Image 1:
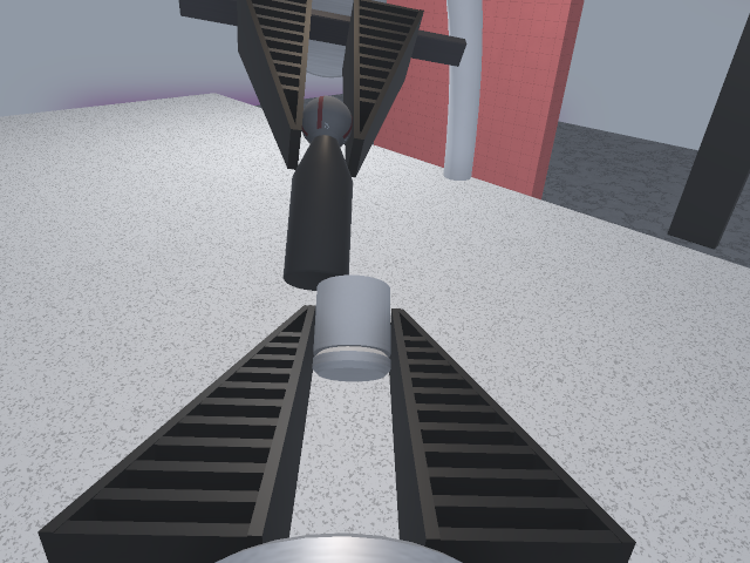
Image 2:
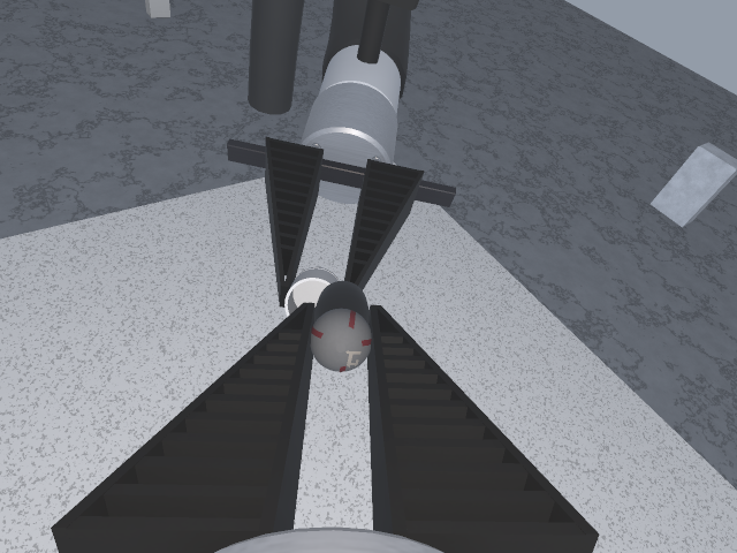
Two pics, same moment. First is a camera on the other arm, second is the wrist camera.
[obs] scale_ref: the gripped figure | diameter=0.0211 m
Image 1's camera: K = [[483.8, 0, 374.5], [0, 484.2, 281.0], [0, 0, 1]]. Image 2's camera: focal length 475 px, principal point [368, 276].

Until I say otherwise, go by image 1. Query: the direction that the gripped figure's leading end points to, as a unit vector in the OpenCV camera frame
[-0.03, 0.95, -0.31]
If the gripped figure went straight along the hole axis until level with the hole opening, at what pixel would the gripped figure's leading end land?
[315, 285]
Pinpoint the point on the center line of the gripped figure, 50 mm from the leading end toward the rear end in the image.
[325, 148]
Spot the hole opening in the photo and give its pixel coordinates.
[353, 289]
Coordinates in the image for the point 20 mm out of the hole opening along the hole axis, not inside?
[355, 235]
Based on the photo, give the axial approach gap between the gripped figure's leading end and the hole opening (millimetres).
1.1 mm
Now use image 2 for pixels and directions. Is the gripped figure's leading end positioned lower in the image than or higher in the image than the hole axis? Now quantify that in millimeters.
higher, 0.3 mm
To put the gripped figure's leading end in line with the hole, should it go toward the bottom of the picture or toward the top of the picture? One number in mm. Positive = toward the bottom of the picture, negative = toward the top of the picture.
0.3
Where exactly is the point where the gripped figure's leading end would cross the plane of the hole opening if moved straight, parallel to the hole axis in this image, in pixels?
[342, 304]
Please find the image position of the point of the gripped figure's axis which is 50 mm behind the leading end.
[341, 331]
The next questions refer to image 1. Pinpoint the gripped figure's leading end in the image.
[315, 281]
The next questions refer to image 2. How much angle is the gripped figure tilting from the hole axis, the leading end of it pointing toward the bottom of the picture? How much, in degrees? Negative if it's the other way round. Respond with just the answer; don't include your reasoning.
5
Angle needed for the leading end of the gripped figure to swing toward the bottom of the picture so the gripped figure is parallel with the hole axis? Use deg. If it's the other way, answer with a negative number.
-5
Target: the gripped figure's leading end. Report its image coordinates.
[342, 305]
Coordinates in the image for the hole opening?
[313, 305]
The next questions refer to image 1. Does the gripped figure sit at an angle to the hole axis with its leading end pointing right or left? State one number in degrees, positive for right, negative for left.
-1
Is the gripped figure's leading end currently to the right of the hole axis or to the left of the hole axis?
left
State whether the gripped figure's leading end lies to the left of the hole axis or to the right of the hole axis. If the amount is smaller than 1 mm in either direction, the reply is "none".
left
